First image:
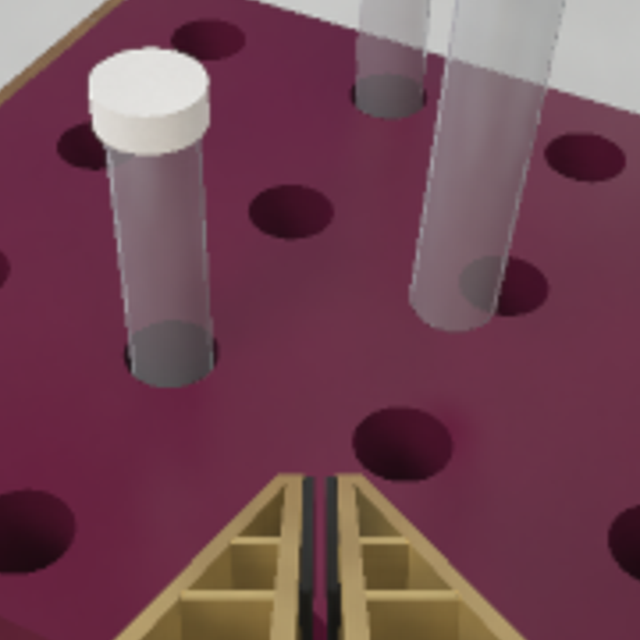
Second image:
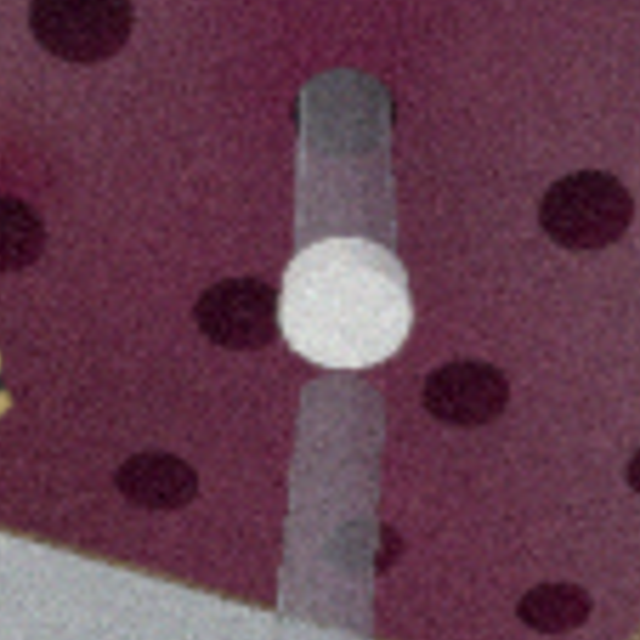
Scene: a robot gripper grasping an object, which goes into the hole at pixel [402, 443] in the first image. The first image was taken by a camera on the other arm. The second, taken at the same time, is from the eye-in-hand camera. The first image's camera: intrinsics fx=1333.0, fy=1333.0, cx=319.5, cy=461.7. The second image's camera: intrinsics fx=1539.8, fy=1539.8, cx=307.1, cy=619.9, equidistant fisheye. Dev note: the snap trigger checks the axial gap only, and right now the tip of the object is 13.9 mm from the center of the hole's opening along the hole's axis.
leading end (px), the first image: [452, 304]
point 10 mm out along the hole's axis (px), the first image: [407, 397]
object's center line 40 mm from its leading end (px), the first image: [494, 81]
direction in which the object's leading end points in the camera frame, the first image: [-0.05, 0.61, 0.79]
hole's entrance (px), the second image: [240, 314]
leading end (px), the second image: [341, 400]
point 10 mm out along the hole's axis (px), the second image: [237, 353]
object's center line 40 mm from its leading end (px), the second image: [325, 595]
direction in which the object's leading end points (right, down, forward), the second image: [0.07, -0.77, 0.63]
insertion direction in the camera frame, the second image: [0.02, -0.75, 0.66]
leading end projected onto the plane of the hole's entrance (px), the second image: [341, 345]
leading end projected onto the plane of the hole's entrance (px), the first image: [443, 369]

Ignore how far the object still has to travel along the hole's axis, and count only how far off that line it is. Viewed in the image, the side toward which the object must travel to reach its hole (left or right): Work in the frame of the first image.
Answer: Left

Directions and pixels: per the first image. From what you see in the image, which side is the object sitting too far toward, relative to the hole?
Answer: The right

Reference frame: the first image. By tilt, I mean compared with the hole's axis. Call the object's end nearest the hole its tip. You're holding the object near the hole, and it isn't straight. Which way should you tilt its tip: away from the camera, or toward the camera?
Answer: toward

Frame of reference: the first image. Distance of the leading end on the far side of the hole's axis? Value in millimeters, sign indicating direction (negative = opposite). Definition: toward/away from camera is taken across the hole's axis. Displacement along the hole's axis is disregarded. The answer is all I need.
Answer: 17

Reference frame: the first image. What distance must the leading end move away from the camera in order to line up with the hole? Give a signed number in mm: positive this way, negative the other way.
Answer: -17

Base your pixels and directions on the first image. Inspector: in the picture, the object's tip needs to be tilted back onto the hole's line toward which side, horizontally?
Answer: Right

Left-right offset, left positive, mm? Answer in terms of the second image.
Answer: -16 mm

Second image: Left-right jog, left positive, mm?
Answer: 16 mm
